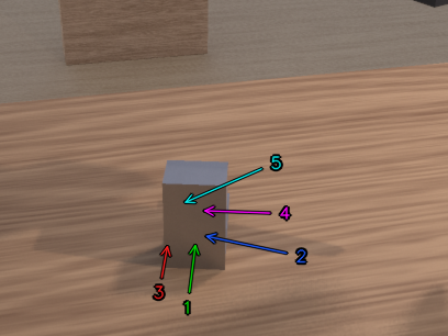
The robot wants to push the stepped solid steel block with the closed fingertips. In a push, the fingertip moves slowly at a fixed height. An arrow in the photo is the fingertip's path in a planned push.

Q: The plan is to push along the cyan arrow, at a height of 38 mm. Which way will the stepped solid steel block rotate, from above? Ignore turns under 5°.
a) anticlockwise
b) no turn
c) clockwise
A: c
